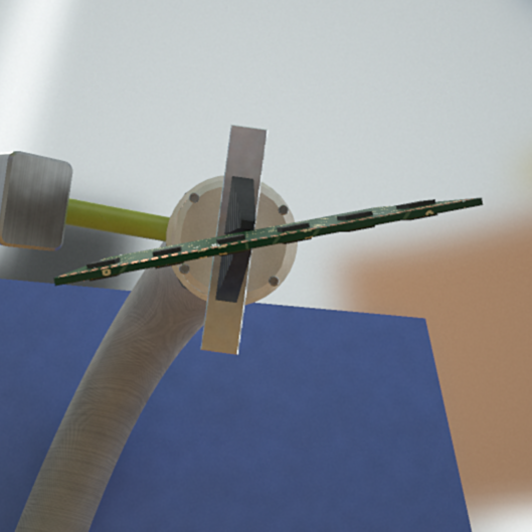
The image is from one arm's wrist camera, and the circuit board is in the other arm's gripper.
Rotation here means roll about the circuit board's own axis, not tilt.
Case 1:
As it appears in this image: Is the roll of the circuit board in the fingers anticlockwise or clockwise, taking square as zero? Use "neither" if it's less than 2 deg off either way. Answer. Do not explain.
anticlockwise
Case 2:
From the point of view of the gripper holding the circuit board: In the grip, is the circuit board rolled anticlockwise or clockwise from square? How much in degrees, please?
18 deg clockwise
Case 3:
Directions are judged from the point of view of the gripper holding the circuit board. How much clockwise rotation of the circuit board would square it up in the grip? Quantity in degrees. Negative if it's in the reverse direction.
-18
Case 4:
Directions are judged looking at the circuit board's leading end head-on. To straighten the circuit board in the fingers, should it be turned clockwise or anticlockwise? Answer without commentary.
clockwise
